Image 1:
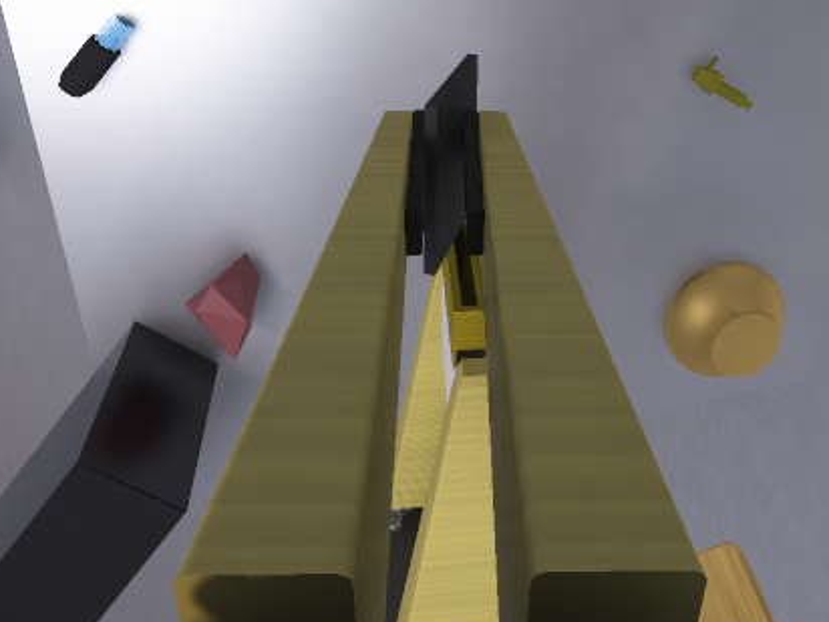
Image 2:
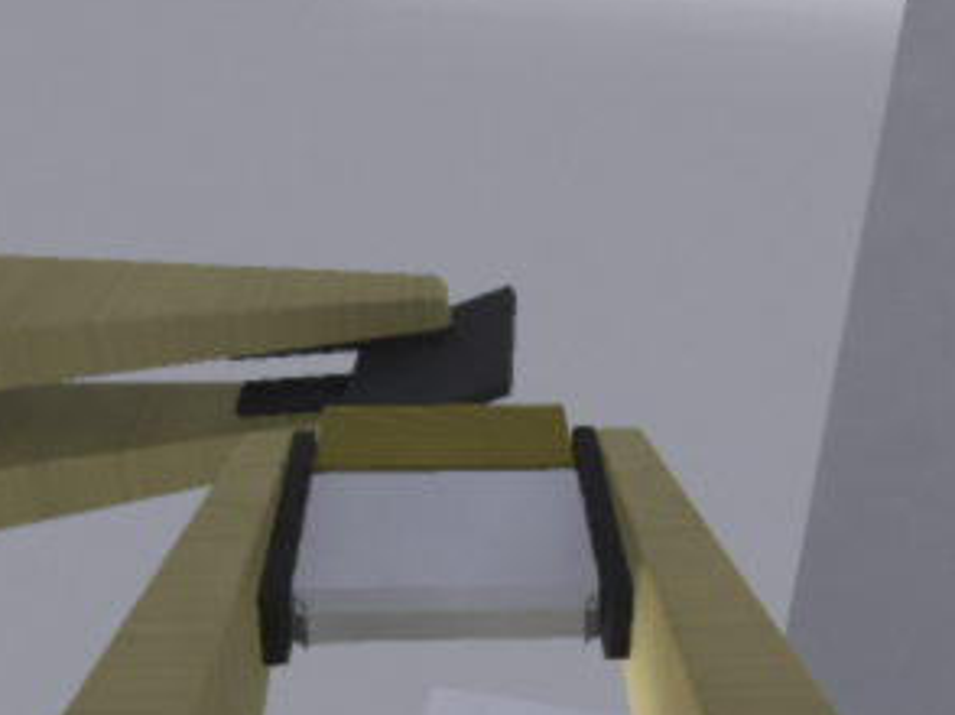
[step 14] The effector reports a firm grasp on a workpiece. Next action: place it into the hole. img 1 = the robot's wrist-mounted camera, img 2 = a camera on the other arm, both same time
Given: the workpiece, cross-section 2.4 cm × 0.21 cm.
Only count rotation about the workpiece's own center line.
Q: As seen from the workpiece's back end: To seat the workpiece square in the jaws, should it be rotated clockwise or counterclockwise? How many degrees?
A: 18 deg counterclockwise

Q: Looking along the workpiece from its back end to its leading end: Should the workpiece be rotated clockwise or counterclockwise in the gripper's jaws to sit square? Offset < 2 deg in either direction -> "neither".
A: counterclockwise

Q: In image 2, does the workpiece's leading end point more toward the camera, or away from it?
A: toward

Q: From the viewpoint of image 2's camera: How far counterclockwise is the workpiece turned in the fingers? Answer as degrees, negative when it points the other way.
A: 18

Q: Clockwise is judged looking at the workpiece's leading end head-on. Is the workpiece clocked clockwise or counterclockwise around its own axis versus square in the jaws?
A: counterclockwise
